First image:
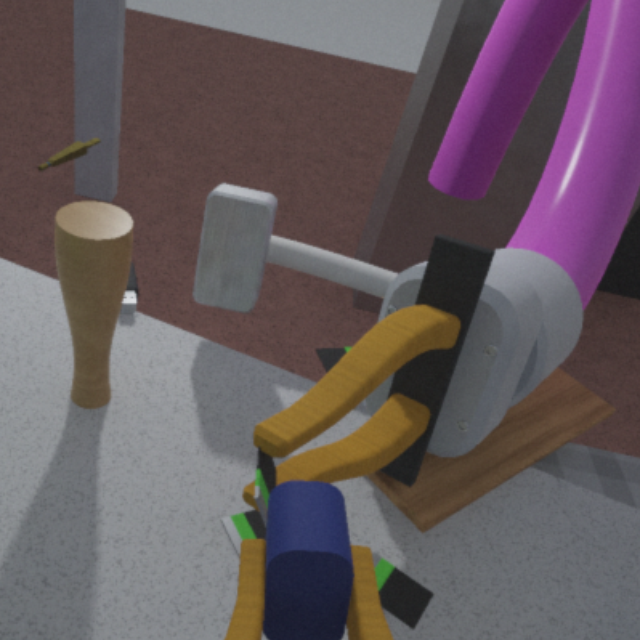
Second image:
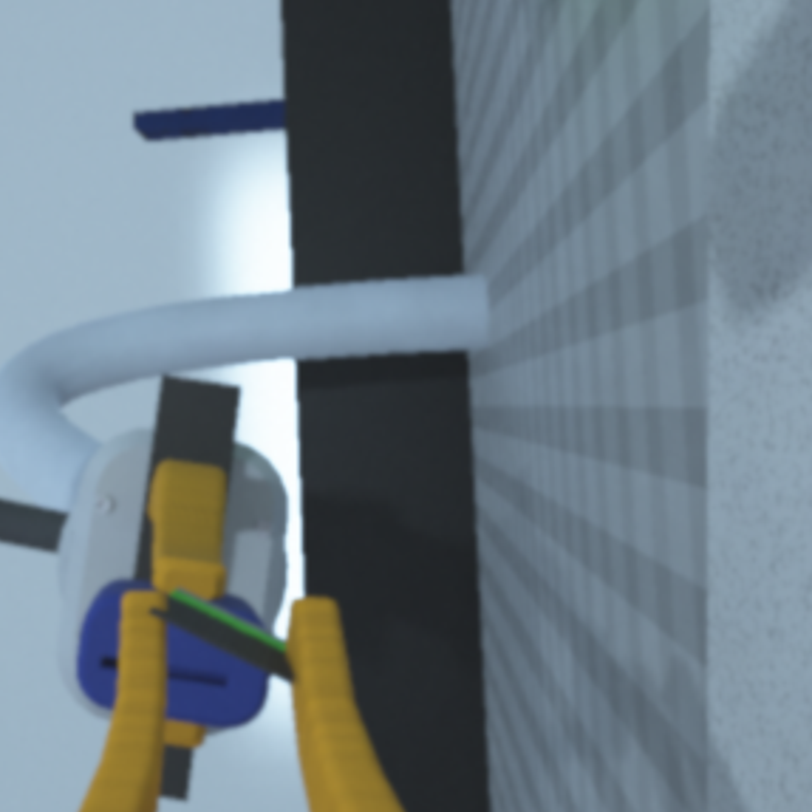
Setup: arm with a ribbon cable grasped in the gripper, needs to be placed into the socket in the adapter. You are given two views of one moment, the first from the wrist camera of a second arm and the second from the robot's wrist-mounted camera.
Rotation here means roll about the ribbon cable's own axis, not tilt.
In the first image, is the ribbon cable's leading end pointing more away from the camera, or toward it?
Toward
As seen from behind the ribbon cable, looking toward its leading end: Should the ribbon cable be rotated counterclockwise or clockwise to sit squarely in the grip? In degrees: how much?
Counterclockwise, 22.9°
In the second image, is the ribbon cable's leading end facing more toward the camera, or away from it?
Away
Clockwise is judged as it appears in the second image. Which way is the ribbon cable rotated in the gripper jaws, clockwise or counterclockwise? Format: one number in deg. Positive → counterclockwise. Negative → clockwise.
-22.9
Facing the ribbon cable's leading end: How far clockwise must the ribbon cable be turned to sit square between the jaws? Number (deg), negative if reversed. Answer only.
+22.9
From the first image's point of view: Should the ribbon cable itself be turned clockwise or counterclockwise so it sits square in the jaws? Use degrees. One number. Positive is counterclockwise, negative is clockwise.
-22.9
